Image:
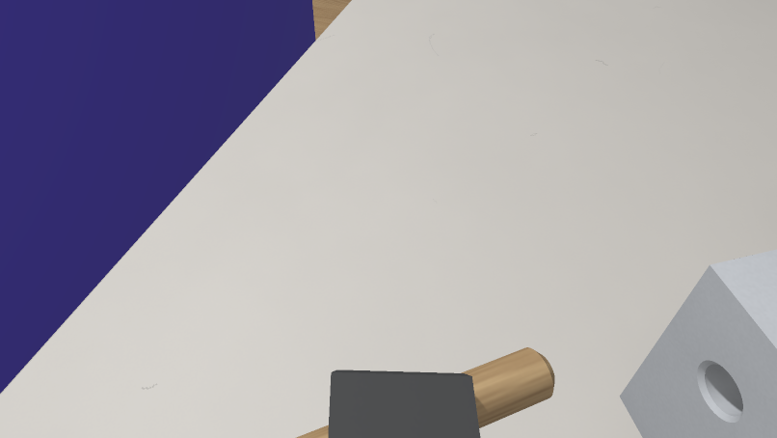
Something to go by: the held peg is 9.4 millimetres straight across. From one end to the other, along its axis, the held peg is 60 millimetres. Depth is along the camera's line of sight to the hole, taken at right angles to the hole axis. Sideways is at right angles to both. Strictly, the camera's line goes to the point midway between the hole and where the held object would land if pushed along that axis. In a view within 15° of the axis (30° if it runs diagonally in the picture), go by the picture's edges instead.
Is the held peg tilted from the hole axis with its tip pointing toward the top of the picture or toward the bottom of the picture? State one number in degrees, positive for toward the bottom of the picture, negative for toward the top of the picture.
-7
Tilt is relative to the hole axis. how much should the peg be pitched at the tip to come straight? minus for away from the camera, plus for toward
+7°
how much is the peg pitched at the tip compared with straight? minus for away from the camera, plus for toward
-7°
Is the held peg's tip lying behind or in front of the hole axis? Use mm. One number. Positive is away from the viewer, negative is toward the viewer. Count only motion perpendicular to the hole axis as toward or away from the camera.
-8.9
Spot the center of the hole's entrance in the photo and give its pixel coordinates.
(719, 391)
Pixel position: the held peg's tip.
(543, 369)
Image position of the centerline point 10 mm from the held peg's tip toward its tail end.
(497, 388)
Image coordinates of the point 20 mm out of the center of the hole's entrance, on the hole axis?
(627, 415)
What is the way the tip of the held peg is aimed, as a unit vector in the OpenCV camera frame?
[0.92, -0.24, 0.32]
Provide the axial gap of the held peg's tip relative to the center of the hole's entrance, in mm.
36.5
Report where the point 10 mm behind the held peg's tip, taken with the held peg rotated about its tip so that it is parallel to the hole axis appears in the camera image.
(492, 382)
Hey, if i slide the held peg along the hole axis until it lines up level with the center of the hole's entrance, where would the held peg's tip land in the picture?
(719, 326)
